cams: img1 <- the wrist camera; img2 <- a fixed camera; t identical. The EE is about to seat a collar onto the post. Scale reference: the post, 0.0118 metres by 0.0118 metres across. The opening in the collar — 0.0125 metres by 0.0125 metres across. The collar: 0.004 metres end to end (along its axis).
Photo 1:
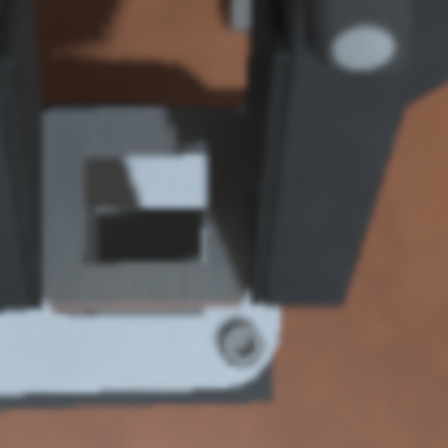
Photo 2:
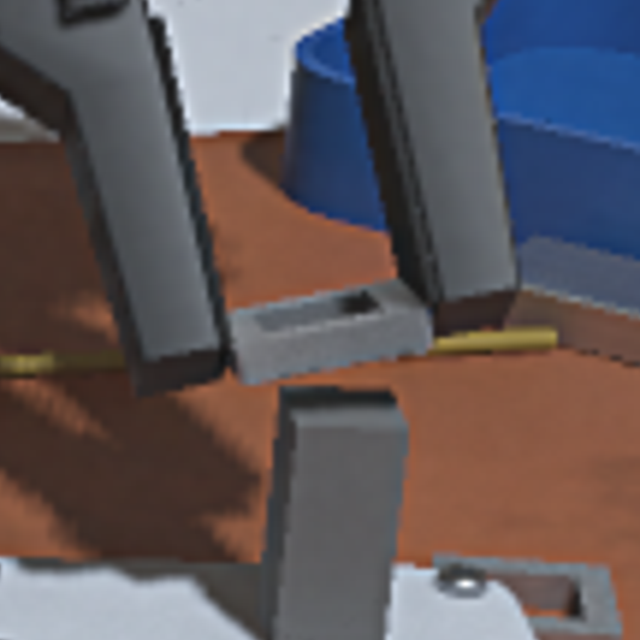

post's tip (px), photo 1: (151, 261)
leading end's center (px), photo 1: (144, 214)
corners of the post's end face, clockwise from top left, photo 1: (97, 206), (205, 207), (205, 315), (97, 316)
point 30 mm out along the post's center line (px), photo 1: (233, 252)
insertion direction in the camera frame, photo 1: [-0.26, -0.19, 0.95]
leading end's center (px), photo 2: (324, 352)
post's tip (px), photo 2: (344, 407)
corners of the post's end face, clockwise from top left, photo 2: (279, 385), (390, 387), (410, 429), (297, 426)
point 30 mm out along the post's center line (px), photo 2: (374, 136)
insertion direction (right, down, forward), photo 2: [-0.01, 0.91, 0.41]
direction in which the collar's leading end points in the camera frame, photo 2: [0.21, 0.96, 0.20]
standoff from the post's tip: 4.3 mm
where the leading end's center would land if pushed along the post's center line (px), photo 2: (320, 389)
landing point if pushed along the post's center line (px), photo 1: (135, 216)
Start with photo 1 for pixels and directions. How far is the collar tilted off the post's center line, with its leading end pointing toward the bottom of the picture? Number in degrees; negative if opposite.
11
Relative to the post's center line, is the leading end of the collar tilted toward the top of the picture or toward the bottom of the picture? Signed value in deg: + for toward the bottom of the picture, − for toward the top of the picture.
11
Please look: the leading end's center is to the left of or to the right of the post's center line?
left
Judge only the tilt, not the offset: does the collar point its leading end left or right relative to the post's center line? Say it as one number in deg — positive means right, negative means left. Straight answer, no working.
13
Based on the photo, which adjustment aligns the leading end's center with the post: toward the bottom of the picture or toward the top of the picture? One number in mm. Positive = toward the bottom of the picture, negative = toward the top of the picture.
4.8
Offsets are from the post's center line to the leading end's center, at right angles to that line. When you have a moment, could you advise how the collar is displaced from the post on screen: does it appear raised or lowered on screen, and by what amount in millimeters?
Raised, 4.8 mm
